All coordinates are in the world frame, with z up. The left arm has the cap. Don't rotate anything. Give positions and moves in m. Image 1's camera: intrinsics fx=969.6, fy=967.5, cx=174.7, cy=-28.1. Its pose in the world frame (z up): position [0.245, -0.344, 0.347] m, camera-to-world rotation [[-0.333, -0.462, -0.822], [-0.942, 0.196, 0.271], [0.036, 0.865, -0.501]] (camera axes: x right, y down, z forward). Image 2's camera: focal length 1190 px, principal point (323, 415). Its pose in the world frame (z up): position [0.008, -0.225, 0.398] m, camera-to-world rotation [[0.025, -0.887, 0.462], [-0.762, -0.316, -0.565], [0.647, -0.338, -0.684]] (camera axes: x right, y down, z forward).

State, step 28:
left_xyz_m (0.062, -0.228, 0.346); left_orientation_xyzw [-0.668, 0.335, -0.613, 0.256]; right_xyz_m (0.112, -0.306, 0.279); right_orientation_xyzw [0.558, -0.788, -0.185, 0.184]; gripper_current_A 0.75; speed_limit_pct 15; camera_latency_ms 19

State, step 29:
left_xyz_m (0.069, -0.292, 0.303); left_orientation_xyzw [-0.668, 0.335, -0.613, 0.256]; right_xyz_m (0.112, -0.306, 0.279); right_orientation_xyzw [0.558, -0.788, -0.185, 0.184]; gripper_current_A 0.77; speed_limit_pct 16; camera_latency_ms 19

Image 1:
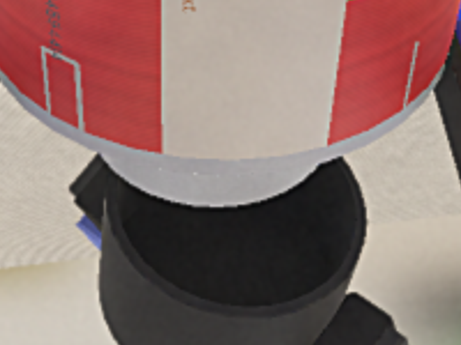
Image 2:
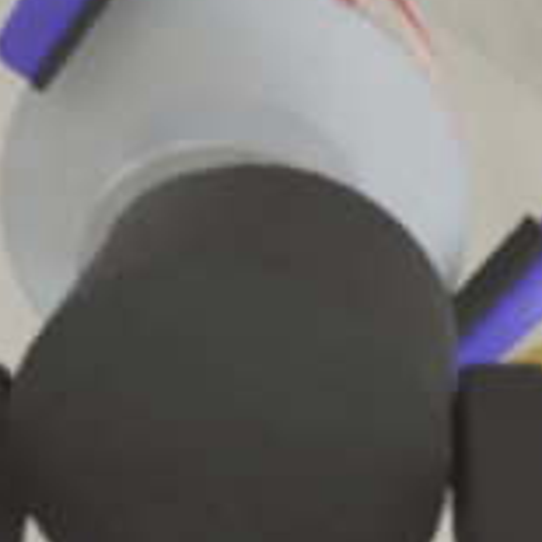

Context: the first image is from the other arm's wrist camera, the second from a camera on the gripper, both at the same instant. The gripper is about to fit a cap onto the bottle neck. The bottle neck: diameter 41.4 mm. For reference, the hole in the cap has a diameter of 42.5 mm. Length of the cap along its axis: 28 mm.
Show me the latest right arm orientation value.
[0.558, -0.788, -0.185, 0.184]
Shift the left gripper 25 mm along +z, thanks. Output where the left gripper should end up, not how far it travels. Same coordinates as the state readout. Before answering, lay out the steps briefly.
Now at (0.069, -0.292, 0.303)
Move by (0.000, 0.000, 0.025)
x: 0.069 + 0.000 = 0.069
y: -0.292 + 0.000 = -0.292
z: 0.303 + 0.025 = 0.328
Answer: (0.069, -0.292, 0.328)
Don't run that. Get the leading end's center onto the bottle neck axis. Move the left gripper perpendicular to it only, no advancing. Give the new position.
(0.069, -0.287, 0.299)
